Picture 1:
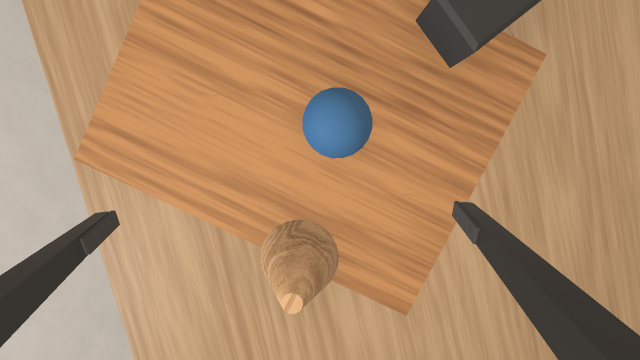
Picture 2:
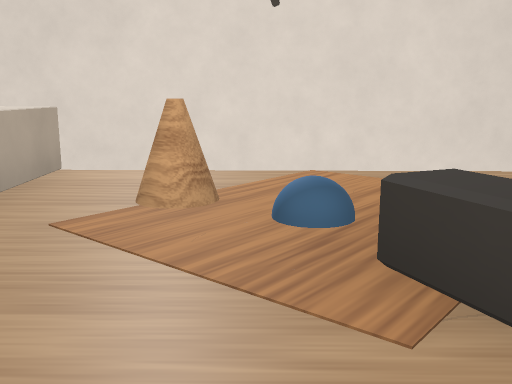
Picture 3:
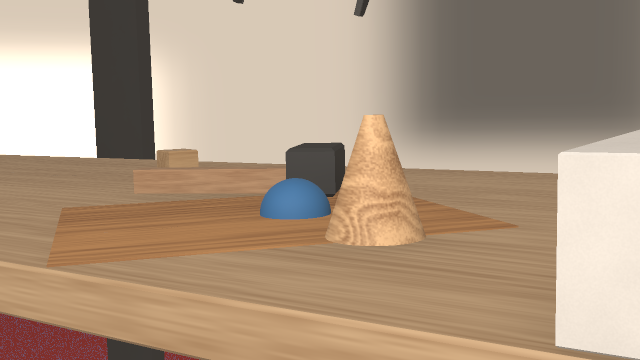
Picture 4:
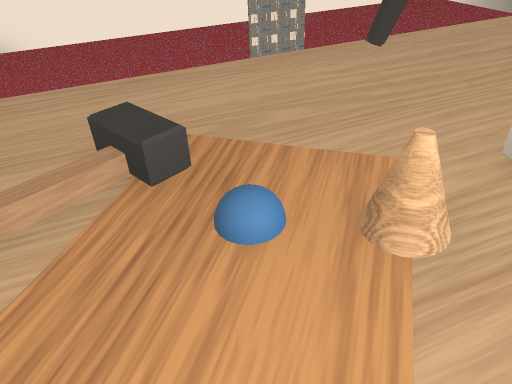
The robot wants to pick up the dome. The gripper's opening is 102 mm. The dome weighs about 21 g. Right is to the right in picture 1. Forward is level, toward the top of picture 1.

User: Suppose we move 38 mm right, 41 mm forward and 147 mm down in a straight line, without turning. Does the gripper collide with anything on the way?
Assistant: Yes.
